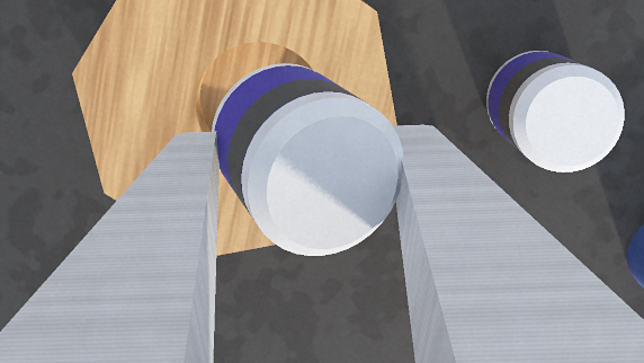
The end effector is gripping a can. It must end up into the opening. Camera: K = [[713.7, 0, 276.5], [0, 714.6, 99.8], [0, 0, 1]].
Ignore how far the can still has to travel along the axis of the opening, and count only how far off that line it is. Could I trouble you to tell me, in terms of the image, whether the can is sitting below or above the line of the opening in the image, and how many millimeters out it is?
Above, 0.8 mm

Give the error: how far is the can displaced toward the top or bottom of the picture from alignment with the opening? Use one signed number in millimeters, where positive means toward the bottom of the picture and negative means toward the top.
-0.8 mm

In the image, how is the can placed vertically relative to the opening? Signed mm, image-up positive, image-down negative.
+0.8 mm

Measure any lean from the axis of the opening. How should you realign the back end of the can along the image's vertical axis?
Tilt it up

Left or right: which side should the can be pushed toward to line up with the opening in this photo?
left

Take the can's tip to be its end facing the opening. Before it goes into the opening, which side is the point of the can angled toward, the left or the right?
It's angled toward the left.

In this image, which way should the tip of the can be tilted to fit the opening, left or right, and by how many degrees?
Right, 19 degrees

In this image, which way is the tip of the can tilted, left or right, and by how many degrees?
Left, 19 degrees
